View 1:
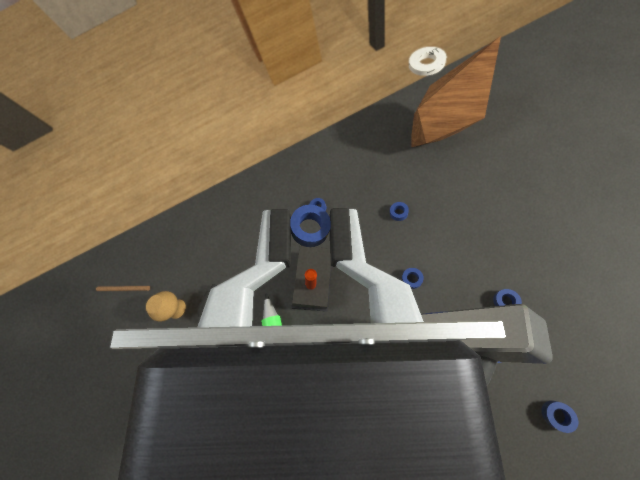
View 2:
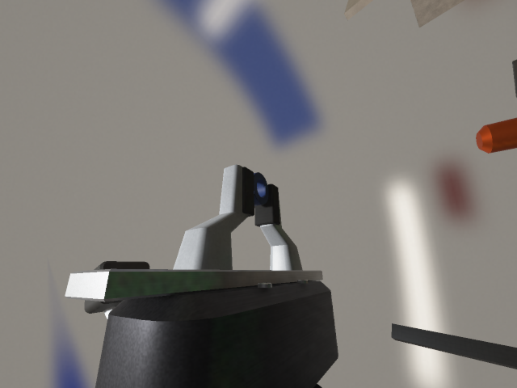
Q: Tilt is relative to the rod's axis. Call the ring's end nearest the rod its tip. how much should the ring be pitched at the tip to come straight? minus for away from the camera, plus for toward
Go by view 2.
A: +4°
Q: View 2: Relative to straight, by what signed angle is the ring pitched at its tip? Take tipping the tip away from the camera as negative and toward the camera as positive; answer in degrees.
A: -4°
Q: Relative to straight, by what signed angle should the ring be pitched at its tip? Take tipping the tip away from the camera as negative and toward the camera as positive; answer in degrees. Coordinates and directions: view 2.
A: +4°
